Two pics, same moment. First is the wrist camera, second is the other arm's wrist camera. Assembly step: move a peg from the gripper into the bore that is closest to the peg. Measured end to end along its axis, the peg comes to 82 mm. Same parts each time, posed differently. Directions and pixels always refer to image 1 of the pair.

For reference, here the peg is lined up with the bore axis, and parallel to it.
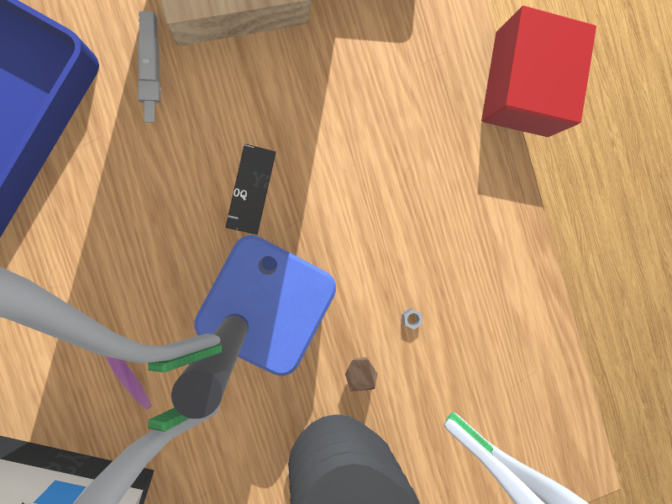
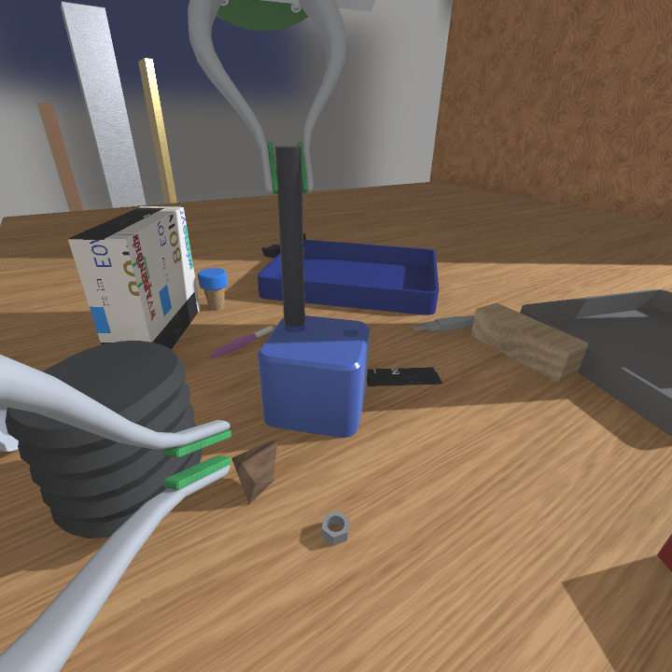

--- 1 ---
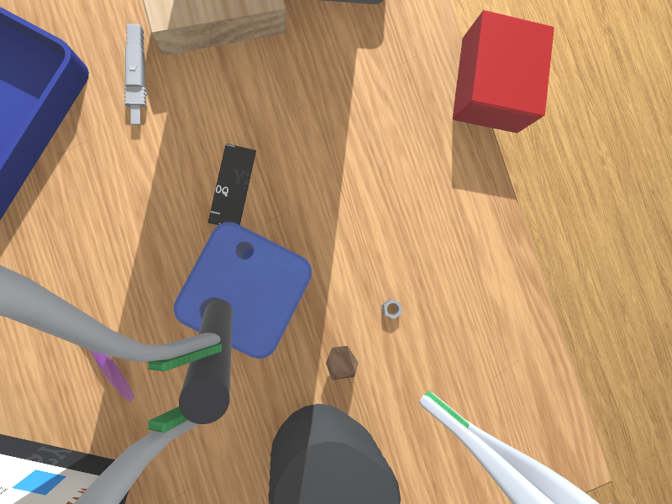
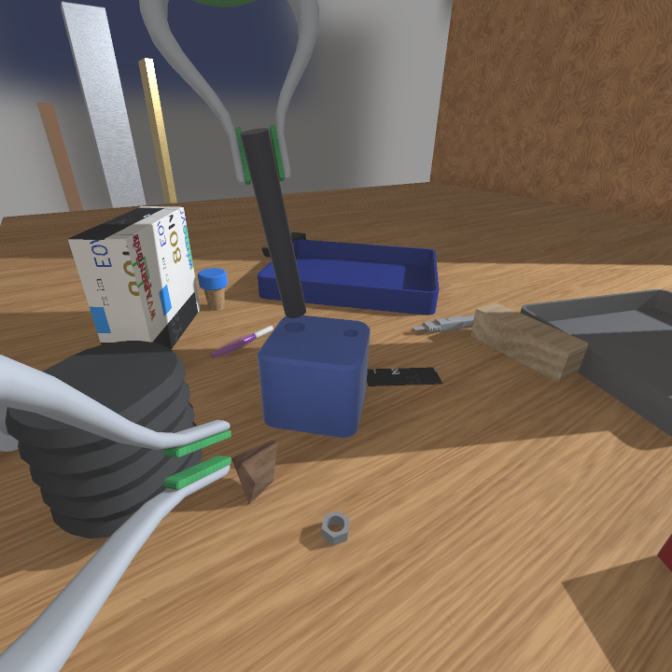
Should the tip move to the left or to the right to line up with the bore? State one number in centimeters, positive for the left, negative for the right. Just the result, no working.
0.4
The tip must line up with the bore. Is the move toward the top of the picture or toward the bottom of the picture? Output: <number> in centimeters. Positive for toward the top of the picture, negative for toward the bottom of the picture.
0.0
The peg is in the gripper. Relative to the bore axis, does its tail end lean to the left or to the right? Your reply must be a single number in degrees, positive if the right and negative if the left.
5.8
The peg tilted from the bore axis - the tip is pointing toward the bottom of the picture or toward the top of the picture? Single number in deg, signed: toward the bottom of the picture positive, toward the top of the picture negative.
-10.3
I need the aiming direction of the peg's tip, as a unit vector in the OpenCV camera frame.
[-0.23, -0.11, 0.97]

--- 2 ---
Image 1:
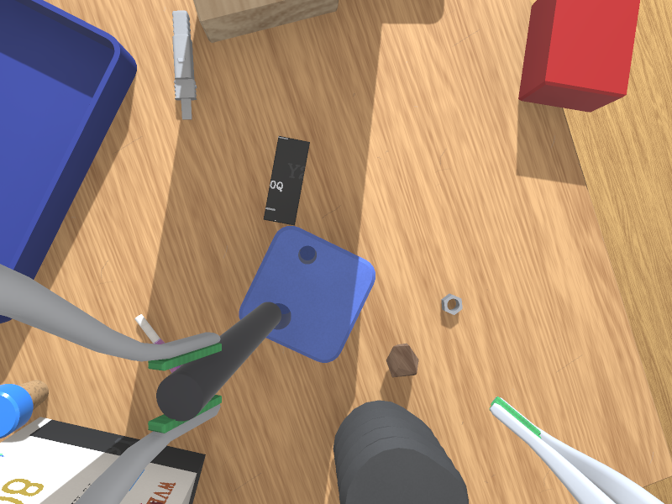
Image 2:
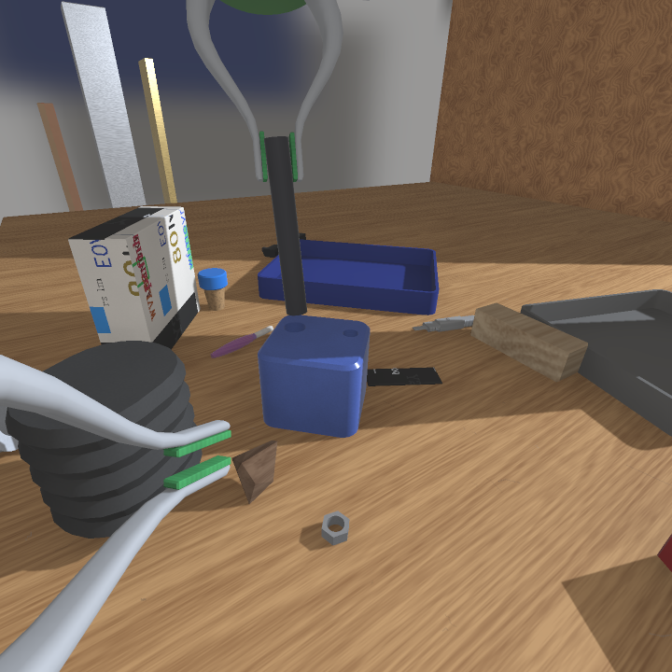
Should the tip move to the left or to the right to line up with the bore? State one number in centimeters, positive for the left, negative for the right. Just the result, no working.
-0.3
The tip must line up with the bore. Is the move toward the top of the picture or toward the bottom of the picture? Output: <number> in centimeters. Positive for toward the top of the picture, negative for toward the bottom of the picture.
-0.2
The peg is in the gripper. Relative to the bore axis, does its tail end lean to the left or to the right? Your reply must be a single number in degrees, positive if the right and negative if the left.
-8.7
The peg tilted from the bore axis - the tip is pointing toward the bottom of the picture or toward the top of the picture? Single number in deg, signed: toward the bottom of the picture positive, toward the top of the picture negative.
-3.4
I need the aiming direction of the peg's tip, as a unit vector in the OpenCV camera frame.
[0.09, -0.08, 0.99]

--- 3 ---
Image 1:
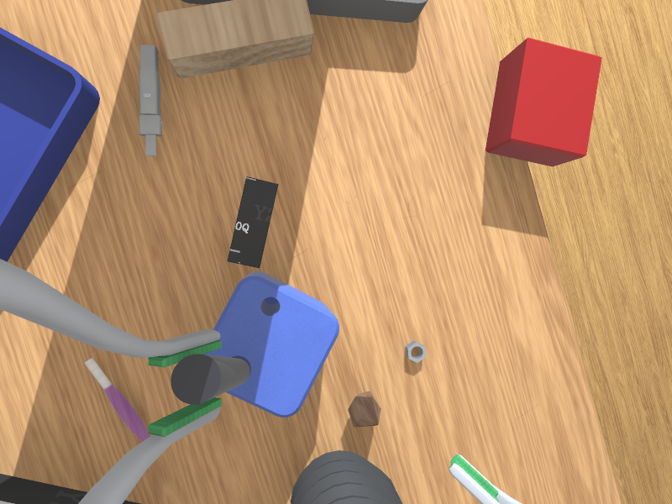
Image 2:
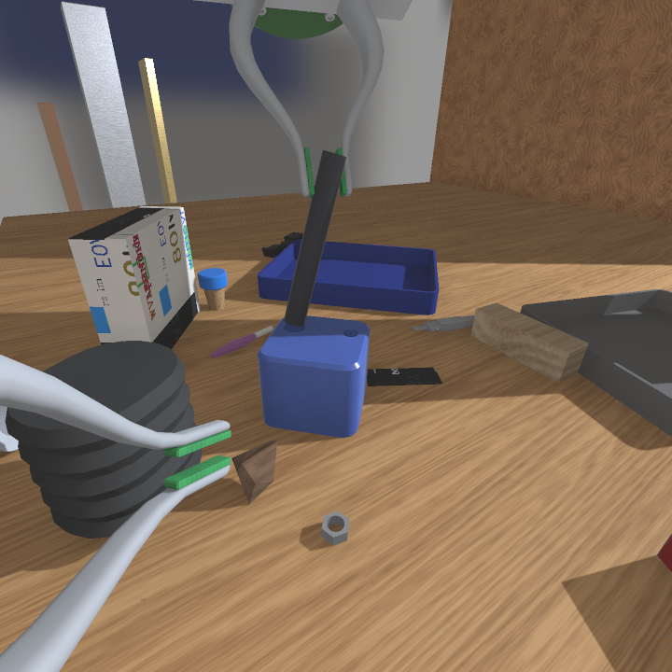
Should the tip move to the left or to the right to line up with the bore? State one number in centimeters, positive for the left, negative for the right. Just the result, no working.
0.0
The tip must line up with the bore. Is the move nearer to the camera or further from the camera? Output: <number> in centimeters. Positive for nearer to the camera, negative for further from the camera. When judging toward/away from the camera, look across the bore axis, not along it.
0.0
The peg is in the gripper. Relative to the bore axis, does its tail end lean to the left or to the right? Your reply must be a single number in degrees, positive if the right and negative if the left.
-5.6
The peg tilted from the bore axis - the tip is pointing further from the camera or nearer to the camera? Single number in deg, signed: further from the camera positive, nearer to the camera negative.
13.7
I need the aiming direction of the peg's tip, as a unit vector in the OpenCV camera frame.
[-0.12, 0.25, 0.96]

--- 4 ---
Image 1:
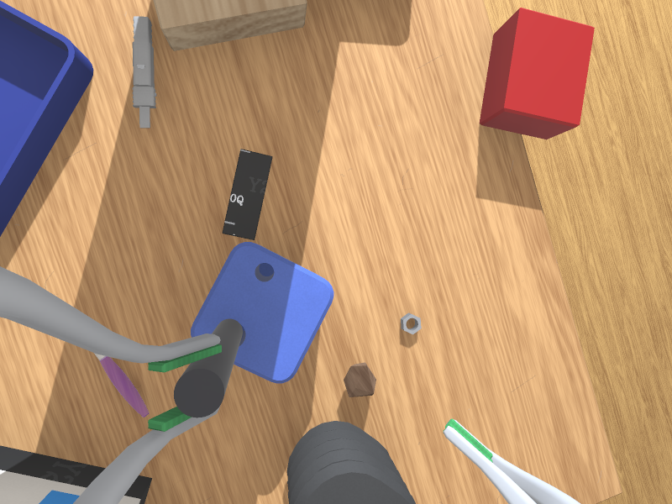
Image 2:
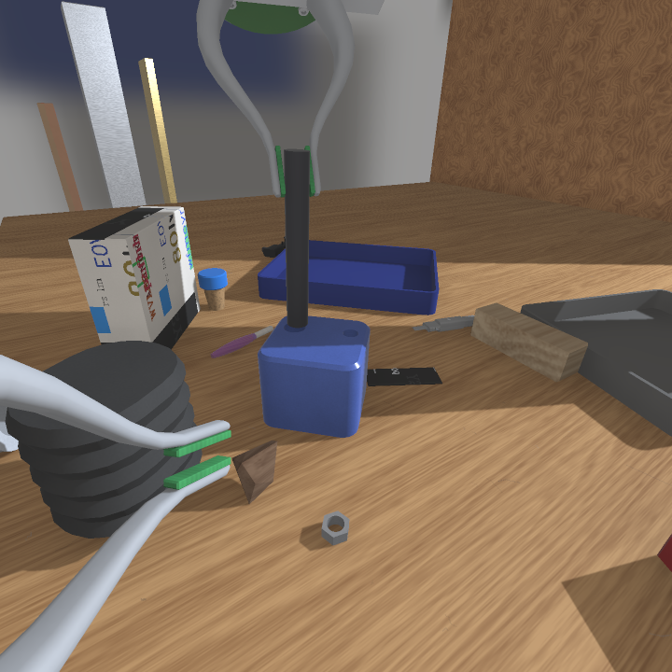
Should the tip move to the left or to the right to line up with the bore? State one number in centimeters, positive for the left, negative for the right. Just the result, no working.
-0.1
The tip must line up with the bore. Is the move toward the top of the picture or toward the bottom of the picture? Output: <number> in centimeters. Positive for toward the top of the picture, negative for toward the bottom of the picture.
-0.2
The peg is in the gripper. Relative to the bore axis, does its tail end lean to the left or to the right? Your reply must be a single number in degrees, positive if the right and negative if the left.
1.7
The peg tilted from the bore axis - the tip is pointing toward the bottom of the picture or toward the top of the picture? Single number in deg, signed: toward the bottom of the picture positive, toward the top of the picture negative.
1.1
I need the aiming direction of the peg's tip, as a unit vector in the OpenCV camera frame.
[-0.17, 0.02, 0.99]

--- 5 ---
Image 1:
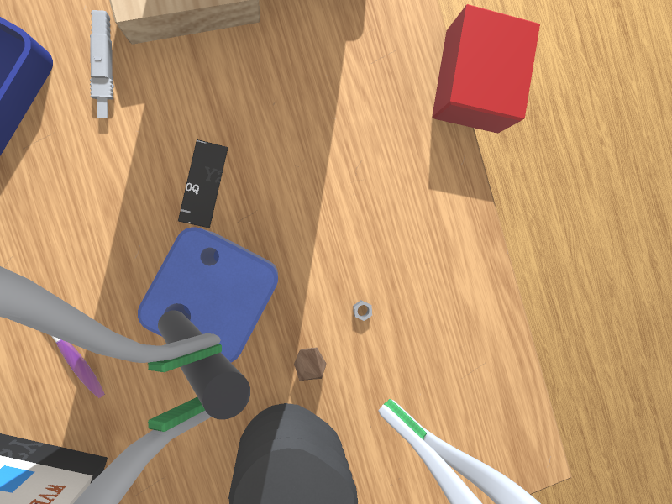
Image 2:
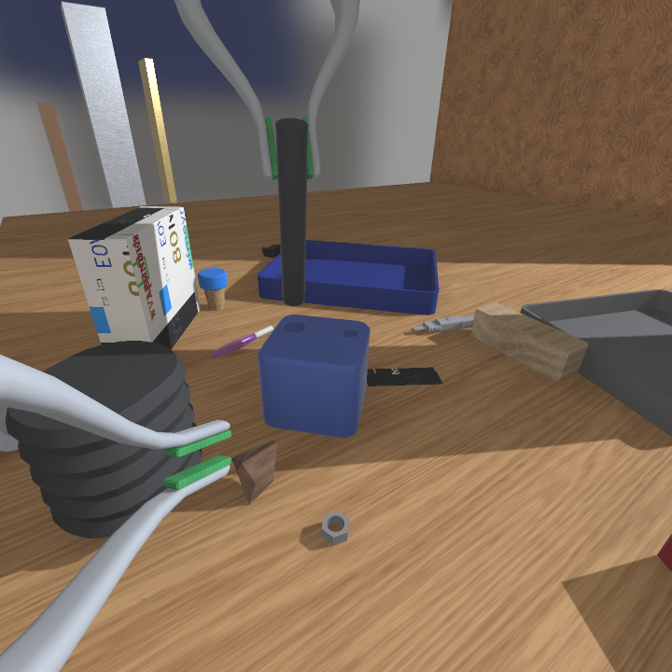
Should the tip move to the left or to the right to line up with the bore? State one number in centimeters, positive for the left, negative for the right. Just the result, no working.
0.2
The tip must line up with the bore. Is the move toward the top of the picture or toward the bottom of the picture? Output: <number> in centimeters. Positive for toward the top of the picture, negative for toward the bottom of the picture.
0.0
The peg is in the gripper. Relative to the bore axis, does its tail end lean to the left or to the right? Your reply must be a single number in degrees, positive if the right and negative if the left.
21.4
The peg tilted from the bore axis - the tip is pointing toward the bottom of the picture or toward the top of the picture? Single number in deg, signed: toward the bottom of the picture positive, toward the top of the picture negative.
-2.9
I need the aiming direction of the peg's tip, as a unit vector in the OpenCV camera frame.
[-0.49, -0.05, 0.87]
